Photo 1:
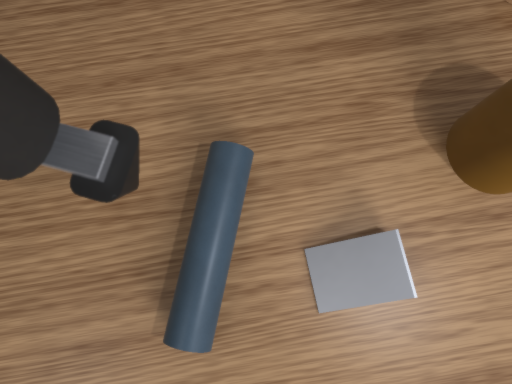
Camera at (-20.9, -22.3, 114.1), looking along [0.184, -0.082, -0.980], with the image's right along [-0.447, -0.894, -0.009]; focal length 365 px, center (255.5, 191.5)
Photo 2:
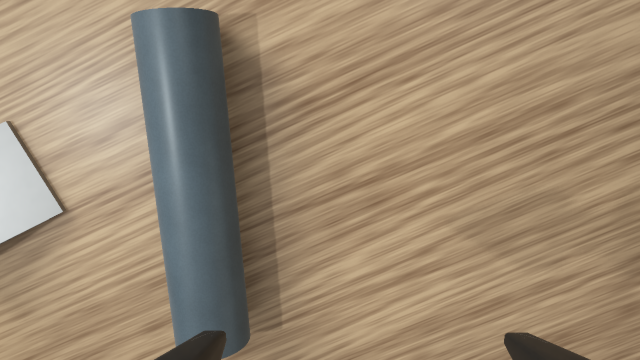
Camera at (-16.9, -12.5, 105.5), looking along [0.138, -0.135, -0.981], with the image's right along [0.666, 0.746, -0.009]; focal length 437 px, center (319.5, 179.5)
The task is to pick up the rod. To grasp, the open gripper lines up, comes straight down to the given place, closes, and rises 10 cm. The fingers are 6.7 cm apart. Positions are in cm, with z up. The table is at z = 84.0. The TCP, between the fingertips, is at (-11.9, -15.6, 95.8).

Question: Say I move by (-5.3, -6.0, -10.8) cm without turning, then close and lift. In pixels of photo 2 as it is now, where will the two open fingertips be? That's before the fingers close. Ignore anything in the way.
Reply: (111, 217) and (248, 217)

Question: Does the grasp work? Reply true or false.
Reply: true

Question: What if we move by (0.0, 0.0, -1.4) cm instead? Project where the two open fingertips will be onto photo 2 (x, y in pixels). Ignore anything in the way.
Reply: (237, 309) and (483, 310)
